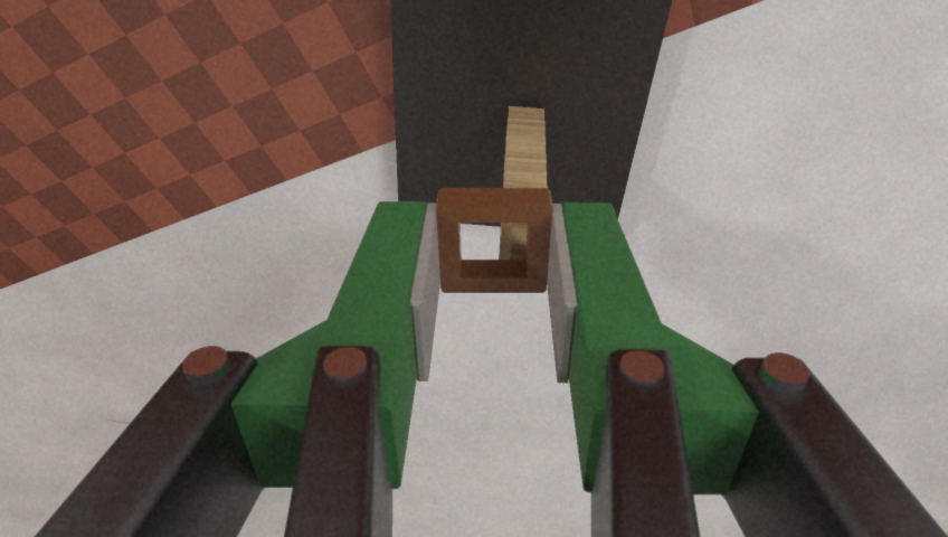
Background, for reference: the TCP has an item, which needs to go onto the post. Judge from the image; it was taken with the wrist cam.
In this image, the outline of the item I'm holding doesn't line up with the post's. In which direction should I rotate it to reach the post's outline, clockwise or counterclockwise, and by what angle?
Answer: Clockwise, 4°.

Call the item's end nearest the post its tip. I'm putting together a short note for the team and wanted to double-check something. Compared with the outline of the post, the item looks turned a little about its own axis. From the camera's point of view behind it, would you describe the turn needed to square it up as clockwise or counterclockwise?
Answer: Clockwise

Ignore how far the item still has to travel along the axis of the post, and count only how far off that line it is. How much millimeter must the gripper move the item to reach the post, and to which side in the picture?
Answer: 5.2 mm to the right

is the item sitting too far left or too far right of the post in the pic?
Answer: too far left

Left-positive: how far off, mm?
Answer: 5.2 mm

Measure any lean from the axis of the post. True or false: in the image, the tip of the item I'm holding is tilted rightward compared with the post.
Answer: False

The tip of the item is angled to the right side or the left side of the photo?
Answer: It is angled to the left side.

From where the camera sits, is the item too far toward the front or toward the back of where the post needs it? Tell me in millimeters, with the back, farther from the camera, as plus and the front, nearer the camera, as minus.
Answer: -5.1 mm

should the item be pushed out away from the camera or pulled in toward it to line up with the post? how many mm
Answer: pushed out away from the camera, 5.1 mm

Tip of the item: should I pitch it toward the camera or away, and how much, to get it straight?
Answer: Toward, 3°

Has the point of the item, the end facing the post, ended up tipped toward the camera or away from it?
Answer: Away from it
